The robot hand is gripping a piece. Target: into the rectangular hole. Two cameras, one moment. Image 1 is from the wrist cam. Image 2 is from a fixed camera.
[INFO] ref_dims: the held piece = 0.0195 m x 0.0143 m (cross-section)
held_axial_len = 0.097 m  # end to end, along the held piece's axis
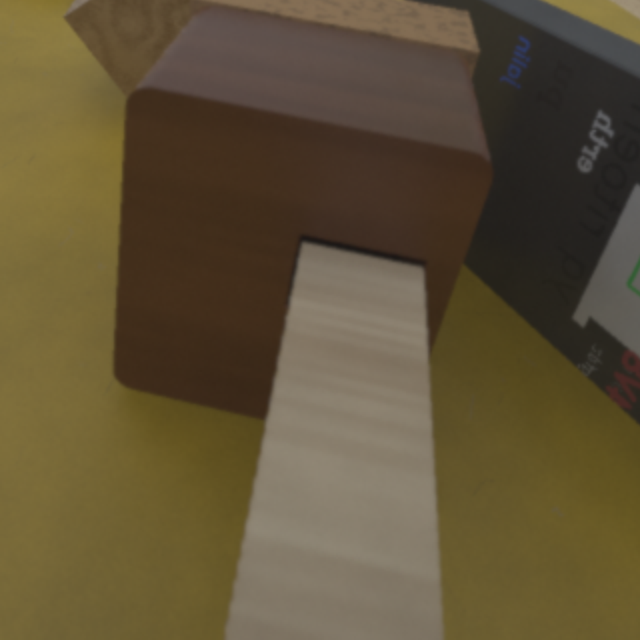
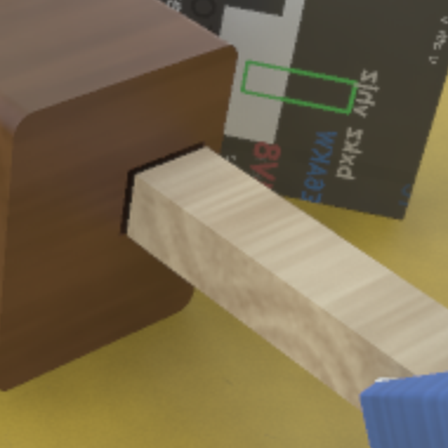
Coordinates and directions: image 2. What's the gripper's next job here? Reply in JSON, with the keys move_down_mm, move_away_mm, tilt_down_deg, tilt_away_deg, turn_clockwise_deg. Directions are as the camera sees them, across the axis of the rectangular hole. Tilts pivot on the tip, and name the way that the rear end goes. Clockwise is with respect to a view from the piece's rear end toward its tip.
{"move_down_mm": 0.1, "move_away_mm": 0.1, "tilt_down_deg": 0, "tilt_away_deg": 0, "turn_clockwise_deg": 0}
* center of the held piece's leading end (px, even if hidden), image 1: x=353, y=284
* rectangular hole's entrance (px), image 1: x=353, y=285
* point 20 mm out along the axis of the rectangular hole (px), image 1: x=346, y=373
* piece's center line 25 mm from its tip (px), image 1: x=344, y=400
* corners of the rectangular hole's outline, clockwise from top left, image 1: x=301, y=235, x=426, y=262, x=403, y=332, x=286, y=306
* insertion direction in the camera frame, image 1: [0.17, -0.48, 0.86]
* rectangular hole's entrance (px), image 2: x=162, y=188
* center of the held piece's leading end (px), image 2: x=162, y=188
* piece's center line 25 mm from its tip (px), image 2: x=248, y=249
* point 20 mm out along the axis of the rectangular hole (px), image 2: x=229, y=237
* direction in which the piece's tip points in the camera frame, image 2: [-0.63, -0.58, 0.52]
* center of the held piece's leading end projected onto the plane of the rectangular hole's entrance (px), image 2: x=162, y=188
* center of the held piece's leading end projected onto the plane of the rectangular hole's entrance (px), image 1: x=353, y=284
